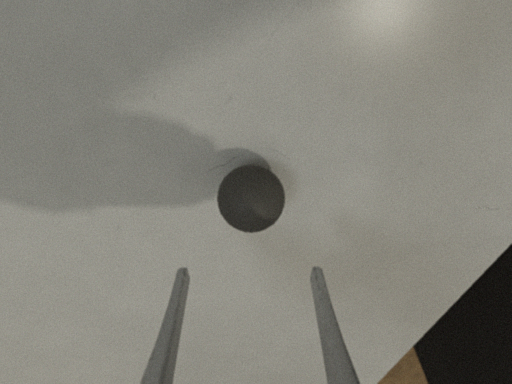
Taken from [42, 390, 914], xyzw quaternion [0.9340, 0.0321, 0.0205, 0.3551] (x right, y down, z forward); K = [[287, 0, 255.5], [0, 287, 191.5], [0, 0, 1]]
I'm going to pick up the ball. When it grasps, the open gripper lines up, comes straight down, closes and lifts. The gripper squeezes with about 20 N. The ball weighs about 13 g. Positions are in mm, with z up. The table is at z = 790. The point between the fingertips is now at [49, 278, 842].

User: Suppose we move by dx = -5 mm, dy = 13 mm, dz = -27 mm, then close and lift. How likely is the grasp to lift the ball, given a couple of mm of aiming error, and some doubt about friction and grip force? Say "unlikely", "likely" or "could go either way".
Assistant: could go either way

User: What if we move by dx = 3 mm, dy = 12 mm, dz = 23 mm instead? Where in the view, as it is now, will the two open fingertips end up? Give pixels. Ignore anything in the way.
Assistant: [185, 309] and [336, 308]

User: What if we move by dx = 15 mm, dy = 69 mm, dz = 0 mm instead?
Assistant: [223, 142] and [410, 142]

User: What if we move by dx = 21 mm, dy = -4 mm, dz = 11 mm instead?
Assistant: [234, 302] and [360, 301]

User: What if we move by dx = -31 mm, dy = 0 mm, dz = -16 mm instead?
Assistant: [128, 242] and [242, 241]

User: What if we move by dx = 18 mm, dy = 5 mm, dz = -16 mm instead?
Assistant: [231, 239] and [345, 238]

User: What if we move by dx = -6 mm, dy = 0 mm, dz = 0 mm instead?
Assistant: [175, 272] and [298, 272]
